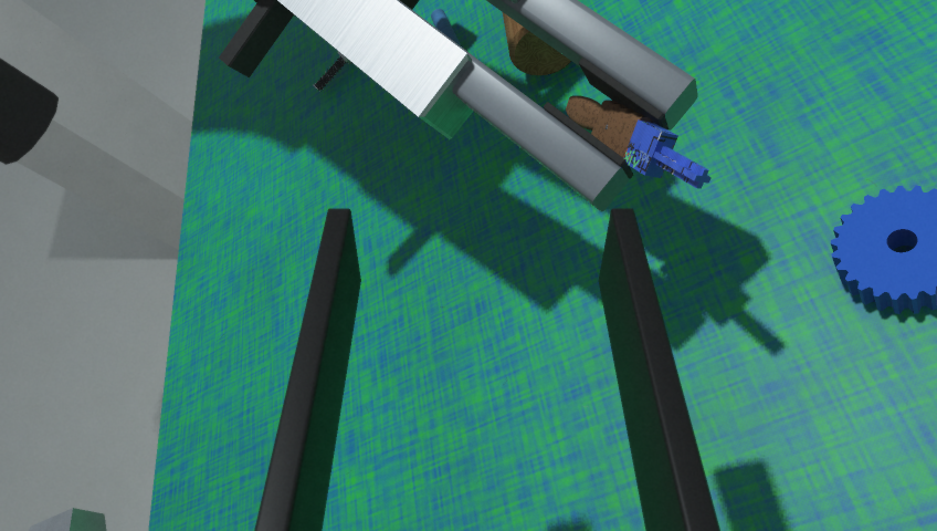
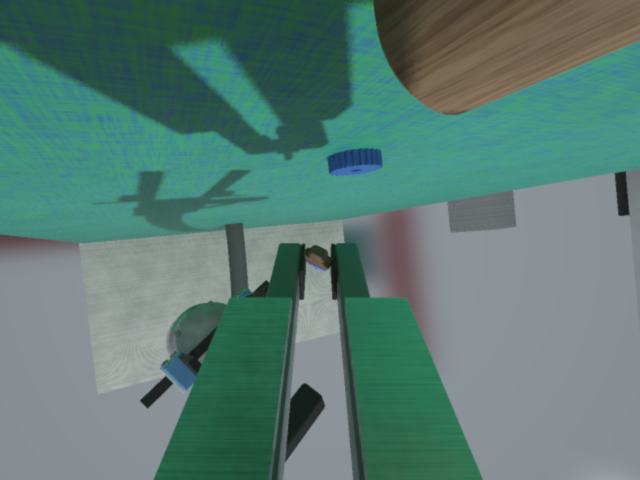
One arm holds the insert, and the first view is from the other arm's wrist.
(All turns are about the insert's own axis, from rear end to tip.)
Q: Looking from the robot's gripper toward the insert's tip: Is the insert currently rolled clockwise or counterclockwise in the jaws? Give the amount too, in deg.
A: Clockwise, 25°
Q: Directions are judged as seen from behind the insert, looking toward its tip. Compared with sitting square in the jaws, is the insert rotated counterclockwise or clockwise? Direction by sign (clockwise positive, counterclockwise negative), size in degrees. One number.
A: 25
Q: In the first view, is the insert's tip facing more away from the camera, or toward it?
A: Toward
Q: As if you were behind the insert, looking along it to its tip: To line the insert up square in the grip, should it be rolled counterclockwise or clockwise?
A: Counterclockwise
